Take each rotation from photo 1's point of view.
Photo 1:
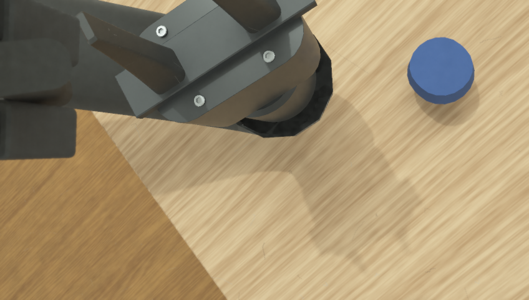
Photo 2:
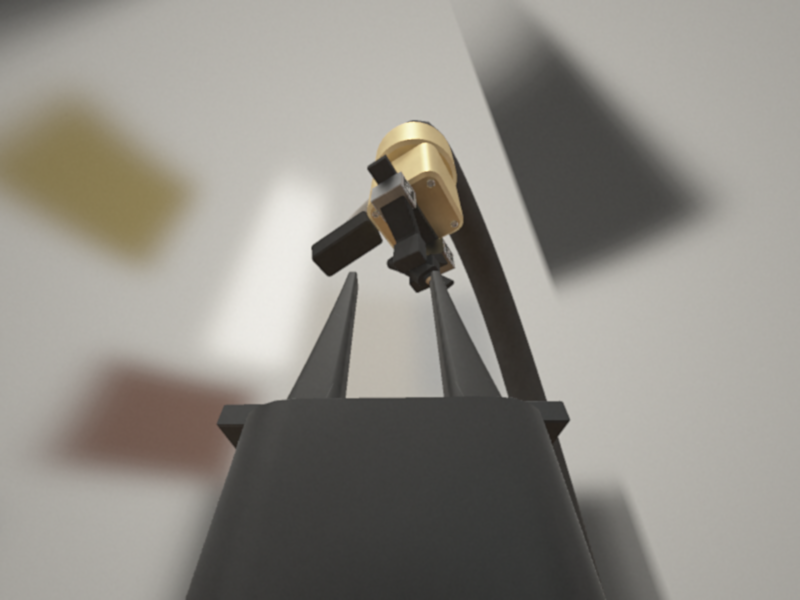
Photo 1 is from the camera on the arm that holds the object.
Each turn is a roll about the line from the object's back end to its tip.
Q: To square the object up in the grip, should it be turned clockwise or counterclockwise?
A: clockwise
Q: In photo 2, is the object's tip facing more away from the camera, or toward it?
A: toward
